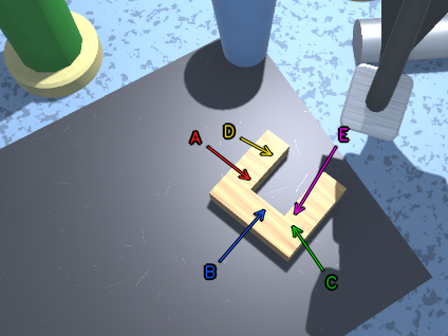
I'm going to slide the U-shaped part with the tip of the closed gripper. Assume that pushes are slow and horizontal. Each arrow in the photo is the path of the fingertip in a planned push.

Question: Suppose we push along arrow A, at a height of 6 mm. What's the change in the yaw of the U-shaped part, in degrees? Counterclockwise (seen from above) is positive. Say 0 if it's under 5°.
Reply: 0
